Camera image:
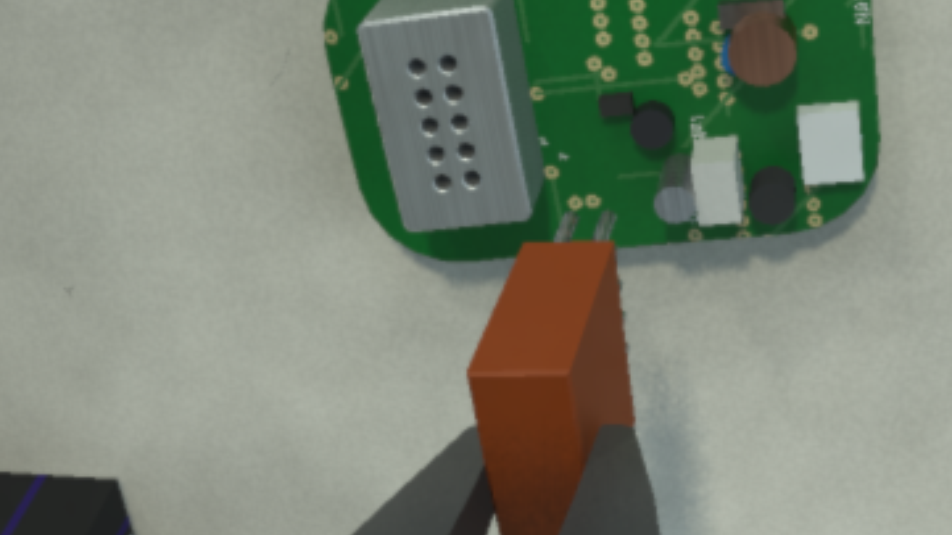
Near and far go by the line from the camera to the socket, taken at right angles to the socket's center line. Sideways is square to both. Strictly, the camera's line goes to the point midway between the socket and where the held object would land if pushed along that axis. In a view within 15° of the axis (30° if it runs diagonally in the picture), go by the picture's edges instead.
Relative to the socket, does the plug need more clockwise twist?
No.
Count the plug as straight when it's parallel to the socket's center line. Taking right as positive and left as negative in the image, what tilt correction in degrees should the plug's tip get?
-2°
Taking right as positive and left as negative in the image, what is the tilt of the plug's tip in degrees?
2°
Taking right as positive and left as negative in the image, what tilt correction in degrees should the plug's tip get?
-2°
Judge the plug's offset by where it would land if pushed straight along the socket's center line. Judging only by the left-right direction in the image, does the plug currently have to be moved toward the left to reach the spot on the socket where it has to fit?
Yes
